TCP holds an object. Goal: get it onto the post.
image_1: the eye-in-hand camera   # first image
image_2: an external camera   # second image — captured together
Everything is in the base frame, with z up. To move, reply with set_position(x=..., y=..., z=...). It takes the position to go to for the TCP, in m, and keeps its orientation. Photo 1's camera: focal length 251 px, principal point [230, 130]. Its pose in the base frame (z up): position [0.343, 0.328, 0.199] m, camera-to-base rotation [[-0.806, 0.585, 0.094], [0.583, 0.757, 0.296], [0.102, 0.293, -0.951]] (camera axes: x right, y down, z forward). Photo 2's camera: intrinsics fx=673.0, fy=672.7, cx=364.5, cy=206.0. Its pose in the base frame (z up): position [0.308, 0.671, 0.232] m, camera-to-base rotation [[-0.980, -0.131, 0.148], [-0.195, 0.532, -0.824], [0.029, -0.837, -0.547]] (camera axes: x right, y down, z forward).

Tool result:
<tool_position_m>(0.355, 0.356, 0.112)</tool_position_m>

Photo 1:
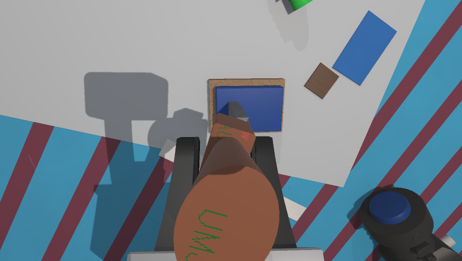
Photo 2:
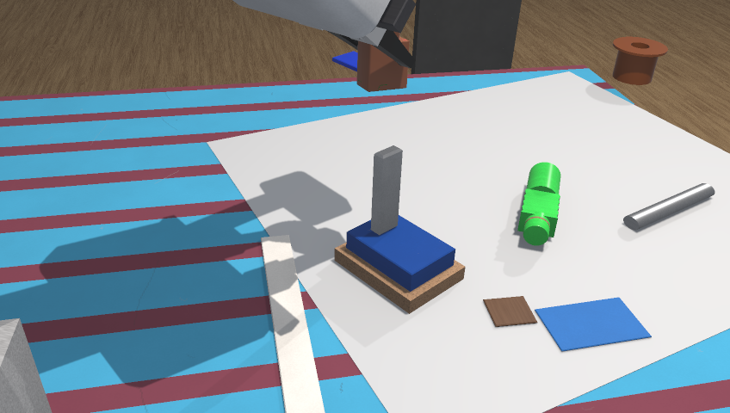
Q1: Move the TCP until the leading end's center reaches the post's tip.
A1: set_position(x=0.348, y=0.367, z=0.082)
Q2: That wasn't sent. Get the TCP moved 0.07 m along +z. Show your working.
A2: Now at (0.355, 0.356, 0.112)
Move by (0.000, 0.000, 0.070)
x: 0.355 + 0.000 = 0.355
y: 0.356 + 0.000 = 0.356
z: 0.112 + 0.070 = 0.182
=> set_position(x=0.355, y=0.356, z=0.182)
